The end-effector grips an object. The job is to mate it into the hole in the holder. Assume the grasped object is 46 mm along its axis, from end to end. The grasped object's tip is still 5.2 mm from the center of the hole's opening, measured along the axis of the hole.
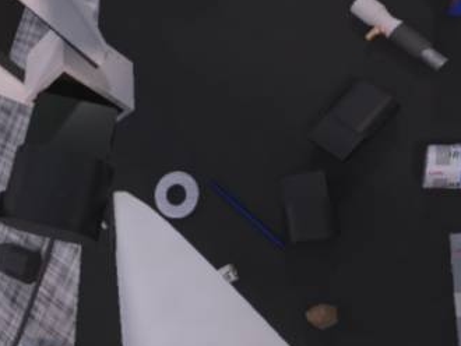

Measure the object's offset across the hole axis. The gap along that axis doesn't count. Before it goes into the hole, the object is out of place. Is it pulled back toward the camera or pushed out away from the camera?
Pulled back
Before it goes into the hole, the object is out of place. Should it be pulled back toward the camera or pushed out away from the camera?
Pushed out
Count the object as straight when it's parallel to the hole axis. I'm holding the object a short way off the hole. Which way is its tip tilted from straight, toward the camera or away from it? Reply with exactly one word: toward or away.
toward
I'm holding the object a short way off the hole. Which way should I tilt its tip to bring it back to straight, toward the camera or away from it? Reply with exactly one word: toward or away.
away
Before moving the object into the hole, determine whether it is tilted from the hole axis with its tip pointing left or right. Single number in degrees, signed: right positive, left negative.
+12
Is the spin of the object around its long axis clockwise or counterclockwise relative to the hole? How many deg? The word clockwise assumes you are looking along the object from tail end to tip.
counterclockwise, 38 deg
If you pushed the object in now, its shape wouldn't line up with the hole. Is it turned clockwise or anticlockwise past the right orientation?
It's turned anticlockwise past it.
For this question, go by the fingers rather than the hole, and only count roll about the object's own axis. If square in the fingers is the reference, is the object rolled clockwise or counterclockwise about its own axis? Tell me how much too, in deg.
clockwise, 1 deg
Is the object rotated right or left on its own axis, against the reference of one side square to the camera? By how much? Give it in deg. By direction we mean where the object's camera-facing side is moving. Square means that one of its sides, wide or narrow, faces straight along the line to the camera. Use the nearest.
left, 7 deg
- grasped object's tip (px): (78, 111)
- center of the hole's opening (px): (78, 105)
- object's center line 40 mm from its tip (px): (52, 216)
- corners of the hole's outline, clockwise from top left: (31, 101), (64, 71), (125, 110), (91, 134)
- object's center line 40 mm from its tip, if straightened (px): (75, 209)
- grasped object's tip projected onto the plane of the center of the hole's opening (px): (79, 100)
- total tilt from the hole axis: 19 deg
